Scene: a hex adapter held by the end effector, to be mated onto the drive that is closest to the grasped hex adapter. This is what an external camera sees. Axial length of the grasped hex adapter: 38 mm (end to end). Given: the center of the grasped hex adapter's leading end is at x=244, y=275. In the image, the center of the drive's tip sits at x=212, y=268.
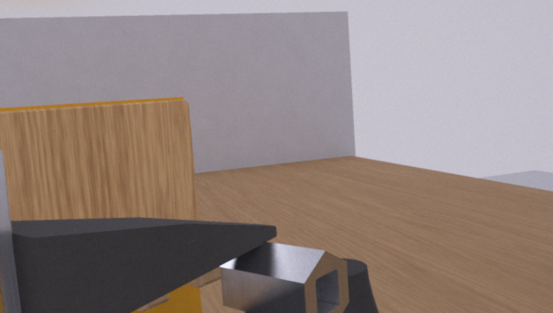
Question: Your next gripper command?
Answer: It's lined up and straight, so guide it straight on.

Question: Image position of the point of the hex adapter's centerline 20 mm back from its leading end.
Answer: x=286, y=284

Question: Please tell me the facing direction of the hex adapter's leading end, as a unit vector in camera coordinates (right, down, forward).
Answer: [-0.77, -0.01, 0.63]

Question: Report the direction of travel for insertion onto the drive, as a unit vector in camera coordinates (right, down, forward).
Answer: [-0.77, -0.02, 0.64]

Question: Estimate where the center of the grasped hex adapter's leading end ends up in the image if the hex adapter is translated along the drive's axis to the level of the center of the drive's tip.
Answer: x=211, y=268

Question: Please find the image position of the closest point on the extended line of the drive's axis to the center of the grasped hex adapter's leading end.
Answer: x=244, y=275

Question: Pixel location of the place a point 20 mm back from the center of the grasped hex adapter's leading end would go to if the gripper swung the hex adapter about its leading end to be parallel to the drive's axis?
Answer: x=286, y=284
